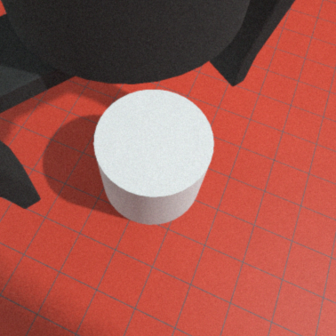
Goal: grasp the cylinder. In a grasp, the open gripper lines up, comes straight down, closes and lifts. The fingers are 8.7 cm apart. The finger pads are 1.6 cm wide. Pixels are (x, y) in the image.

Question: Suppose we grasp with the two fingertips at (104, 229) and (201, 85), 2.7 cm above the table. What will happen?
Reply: It's held firmly, and lifts cleanly.
